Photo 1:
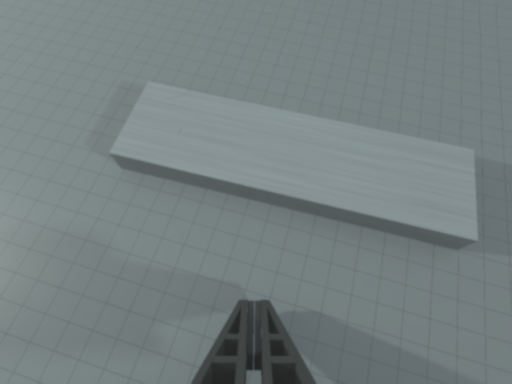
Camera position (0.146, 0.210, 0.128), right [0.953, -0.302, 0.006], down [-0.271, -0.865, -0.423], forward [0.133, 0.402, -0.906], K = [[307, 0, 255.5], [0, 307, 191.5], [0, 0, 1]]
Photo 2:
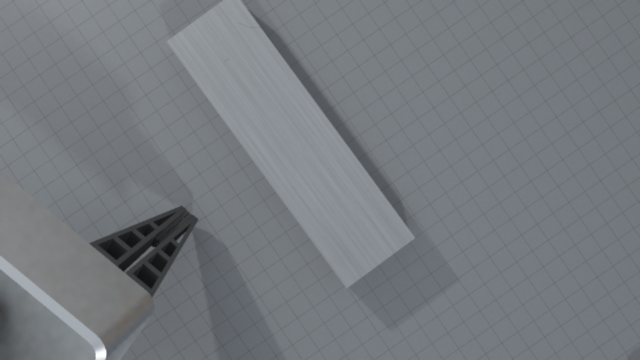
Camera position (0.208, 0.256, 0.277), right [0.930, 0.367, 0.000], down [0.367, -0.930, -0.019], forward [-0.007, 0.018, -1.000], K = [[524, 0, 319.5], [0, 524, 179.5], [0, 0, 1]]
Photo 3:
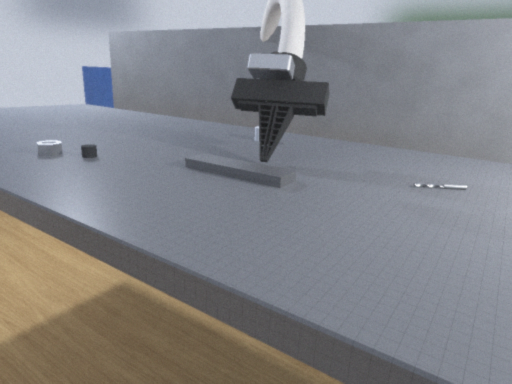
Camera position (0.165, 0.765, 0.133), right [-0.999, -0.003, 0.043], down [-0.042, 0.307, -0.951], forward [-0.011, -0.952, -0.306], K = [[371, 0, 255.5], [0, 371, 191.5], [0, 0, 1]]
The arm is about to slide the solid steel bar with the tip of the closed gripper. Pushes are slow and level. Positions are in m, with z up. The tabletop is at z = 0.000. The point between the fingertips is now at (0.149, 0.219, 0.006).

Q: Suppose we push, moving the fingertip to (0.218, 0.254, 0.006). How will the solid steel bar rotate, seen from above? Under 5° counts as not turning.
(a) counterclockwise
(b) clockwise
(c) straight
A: a

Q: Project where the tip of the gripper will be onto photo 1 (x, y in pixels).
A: (377, 177)

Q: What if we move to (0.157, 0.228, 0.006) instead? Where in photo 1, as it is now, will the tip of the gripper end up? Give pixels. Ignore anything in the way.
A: (266, 276)
